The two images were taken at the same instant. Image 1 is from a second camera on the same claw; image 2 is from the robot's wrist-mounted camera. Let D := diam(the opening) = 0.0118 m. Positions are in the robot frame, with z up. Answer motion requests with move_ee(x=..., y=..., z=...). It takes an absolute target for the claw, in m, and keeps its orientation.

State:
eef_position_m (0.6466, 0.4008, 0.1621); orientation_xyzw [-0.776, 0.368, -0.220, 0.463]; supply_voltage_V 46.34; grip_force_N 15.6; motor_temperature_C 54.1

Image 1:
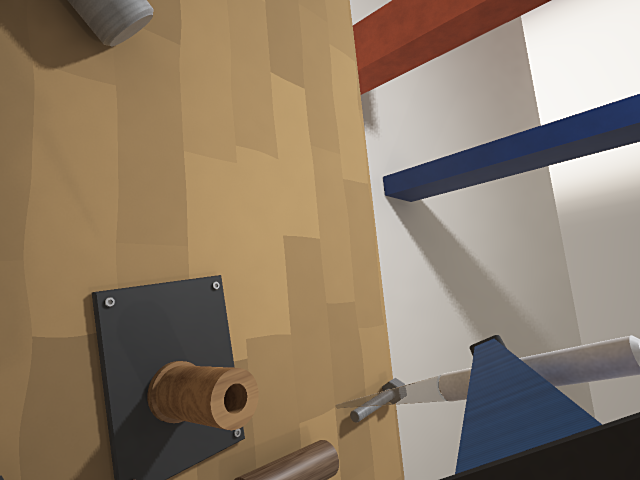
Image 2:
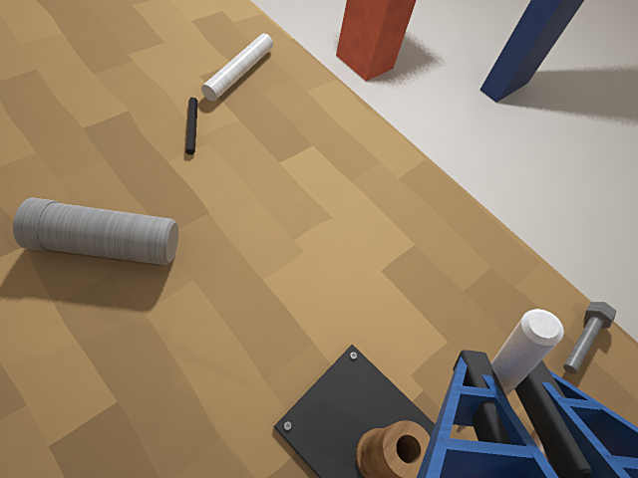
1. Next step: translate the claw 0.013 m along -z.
move_ee(x=0.6466, y=0.4008, z=0.1491)
